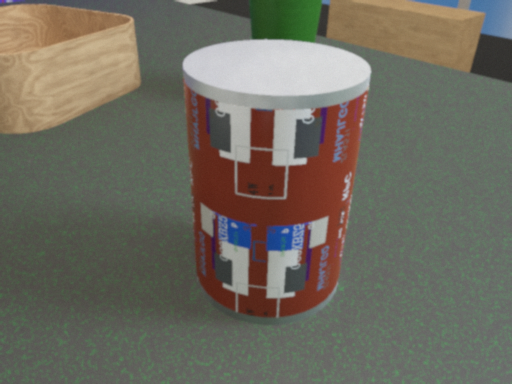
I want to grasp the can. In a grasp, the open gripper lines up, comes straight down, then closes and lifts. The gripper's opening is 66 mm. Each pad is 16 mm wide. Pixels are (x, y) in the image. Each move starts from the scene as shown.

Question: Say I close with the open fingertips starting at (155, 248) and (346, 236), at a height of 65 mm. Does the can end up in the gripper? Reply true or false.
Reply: false

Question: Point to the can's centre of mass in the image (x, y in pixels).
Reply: (271, 181)

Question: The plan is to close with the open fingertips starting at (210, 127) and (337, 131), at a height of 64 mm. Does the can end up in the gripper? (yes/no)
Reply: no
